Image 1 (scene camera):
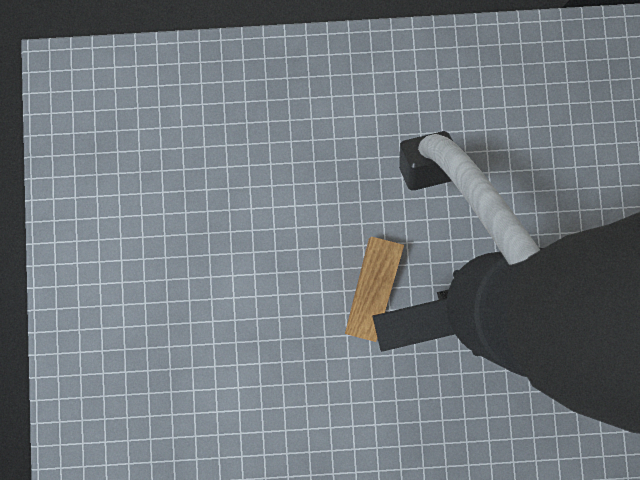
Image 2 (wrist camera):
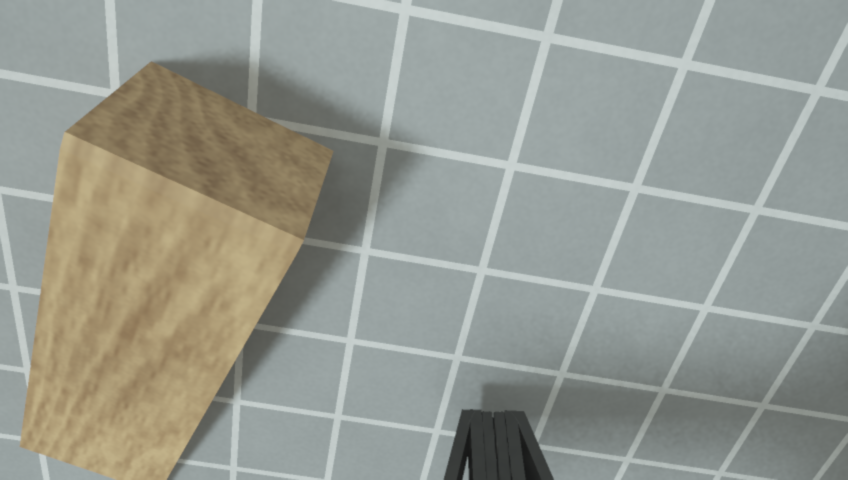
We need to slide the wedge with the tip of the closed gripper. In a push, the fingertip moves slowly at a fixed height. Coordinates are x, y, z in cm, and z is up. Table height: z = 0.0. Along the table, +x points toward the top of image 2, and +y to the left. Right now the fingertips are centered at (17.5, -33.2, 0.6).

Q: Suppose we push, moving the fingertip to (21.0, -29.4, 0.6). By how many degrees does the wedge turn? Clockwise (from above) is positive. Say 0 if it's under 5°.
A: -23
